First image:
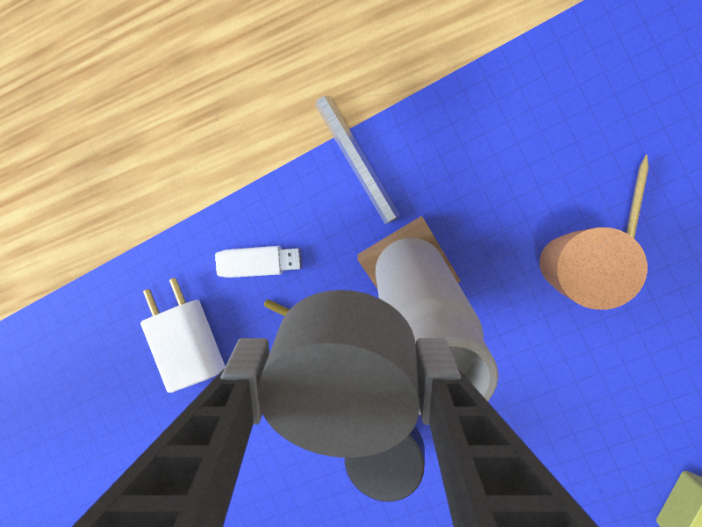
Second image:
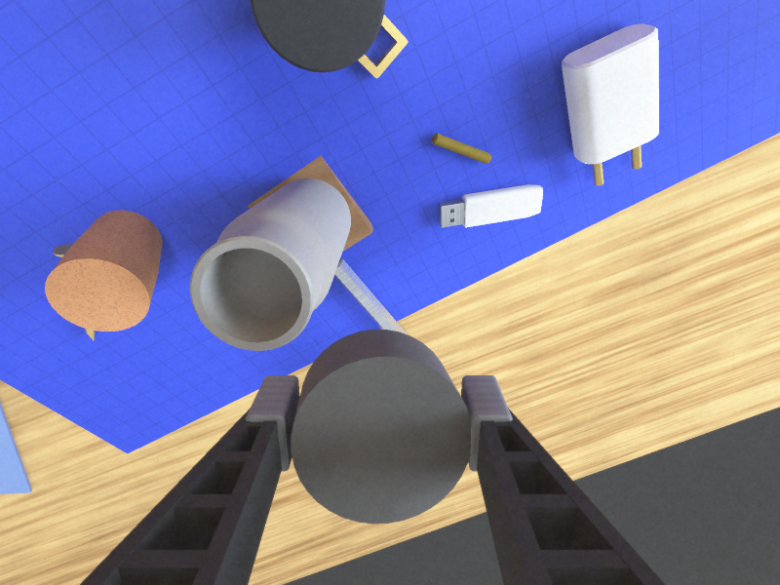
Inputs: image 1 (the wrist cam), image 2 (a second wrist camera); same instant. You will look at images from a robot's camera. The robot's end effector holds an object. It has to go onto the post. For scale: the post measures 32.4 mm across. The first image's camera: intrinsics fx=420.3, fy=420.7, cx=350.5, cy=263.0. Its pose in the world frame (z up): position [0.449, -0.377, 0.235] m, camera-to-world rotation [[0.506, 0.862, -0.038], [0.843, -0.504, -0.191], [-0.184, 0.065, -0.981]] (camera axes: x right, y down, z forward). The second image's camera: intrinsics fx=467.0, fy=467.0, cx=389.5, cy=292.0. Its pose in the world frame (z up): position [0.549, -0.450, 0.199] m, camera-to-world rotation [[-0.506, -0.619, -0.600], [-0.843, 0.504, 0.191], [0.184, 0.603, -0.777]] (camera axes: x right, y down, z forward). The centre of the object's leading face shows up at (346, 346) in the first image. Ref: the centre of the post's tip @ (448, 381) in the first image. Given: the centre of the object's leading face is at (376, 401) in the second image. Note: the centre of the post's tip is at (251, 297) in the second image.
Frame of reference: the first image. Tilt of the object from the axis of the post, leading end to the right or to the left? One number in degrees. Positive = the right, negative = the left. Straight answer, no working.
7.1
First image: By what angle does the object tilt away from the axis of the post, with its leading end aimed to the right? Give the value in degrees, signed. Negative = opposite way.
7.1
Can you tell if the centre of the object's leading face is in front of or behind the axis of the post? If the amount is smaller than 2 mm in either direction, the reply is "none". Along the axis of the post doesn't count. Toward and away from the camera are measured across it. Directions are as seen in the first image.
in front
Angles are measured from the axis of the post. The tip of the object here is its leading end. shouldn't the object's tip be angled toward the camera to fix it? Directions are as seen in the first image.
no
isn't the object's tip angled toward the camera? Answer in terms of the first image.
yes
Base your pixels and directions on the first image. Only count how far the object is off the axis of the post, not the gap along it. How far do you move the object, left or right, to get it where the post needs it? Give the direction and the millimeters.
28 mm right
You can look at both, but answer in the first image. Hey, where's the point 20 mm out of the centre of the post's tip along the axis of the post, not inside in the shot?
(464, 425)
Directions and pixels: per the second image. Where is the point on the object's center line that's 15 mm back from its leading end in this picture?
(381, 430)
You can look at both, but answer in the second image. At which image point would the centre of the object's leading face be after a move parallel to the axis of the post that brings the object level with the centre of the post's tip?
(378, 371)
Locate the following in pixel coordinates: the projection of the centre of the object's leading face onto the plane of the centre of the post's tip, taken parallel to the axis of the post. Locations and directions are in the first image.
(346, 320)
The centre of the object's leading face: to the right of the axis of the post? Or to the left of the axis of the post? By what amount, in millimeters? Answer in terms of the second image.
39 mm right
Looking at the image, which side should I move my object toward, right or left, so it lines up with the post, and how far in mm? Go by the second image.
Left, 39 mm
